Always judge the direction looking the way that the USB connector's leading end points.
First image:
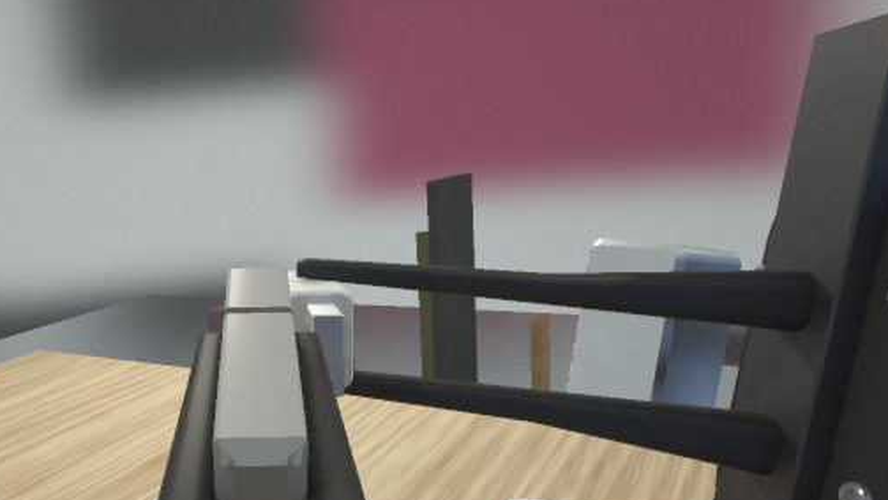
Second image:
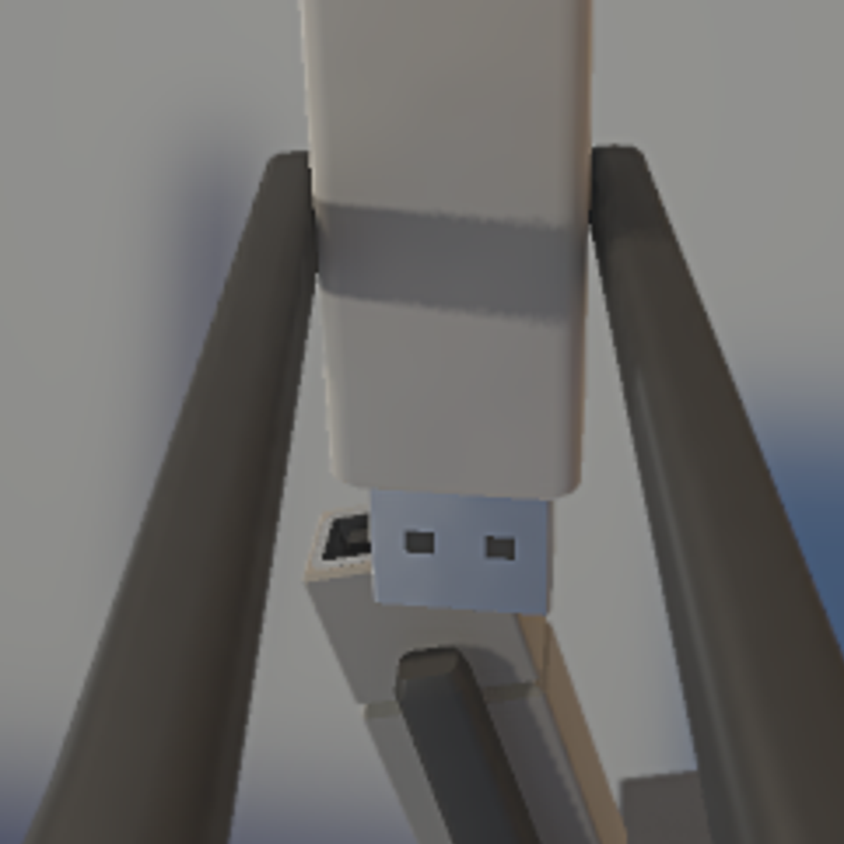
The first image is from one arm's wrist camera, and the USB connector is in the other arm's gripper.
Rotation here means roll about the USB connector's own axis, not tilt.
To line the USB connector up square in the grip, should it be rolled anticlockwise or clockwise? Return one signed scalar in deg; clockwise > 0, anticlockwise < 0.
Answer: -8
